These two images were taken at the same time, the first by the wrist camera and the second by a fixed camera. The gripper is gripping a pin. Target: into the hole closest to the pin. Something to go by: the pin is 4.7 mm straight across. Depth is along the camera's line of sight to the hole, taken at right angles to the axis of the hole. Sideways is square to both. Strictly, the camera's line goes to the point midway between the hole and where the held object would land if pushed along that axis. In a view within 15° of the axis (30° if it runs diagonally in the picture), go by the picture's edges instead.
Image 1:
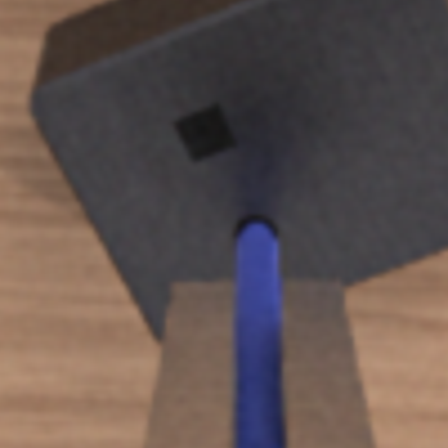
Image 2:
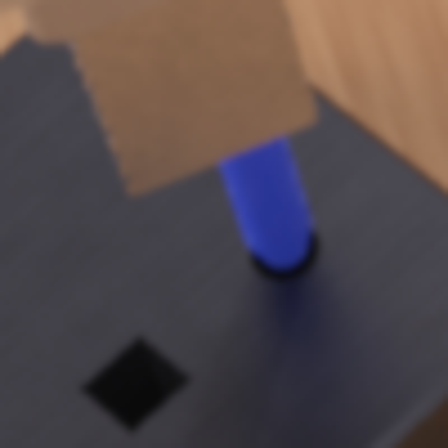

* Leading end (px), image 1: (256, 235)
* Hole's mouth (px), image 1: (256, 234)
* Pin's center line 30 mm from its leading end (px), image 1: (258, 384)
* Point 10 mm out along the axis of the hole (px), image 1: (256, 279)
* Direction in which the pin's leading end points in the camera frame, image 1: [-0.01, -0.52, 0.85]
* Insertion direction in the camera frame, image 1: [-0.01, -0.52, 0.85]
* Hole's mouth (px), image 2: (285, 250)
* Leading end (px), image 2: (284, 248)
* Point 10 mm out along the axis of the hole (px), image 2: (259, 173)
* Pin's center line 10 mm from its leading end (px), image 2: (259, 170)
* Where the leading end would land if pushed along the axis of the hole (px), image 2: (284, 249)
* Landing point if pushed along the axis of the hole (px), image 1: (256, 234)
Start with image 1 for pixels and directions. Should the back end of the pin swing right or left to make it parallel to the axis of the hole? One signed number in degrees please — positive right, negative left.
0
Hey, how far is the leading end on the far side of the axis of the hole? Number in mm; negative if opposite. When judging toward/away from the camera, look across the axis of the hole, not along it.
0.0
